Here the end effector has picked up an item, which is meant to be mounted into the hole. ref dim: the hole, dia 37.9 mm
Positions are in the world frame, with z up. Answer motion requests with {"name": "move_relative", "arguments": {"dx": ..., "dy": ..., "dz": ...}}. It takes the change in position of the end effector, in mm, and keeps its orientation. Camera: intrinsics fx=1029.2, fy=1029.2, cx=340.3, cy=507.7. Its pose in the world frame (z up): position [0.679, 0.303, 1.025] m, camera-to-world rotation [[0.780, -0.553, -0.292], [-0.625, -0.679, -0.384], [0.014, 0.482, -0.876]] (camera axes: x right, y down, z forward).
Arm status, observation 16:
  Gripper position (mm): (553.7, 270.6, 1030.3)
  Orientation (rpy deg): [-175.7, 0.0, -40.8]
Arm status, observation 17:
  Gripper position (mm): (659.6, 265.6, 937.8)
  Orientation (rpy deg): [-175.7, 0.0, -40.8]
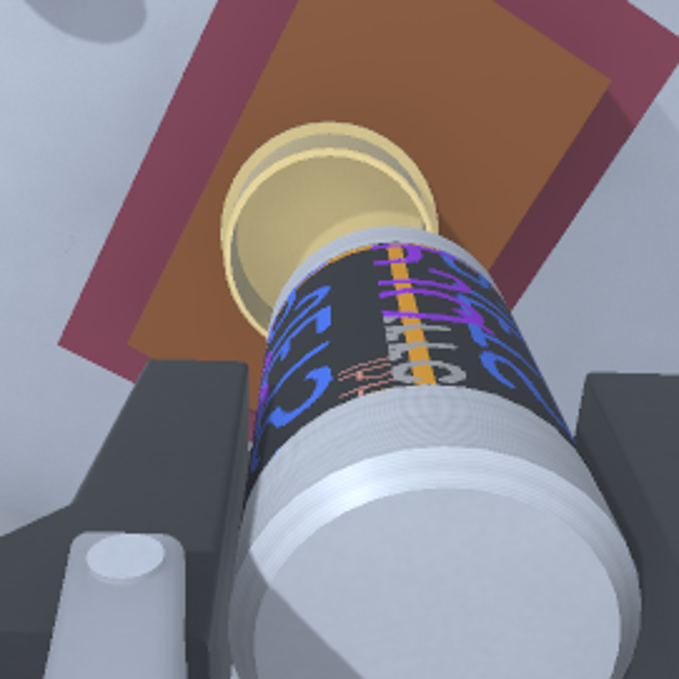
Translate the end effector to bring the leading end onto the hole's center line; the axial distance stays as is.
{"name": "move_relative", "arguments": {"dx": -10.6, "dy": -2.1, "dz": 0.0}}
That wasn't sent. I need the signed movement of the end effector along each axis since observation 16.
(105.9, -5.0, -92.5)
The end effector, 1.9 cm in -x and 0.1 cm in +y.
{"name": "move_relative", "arguments": {"dx": -19.0, "dy": 1.0, "dz": 0.0}}
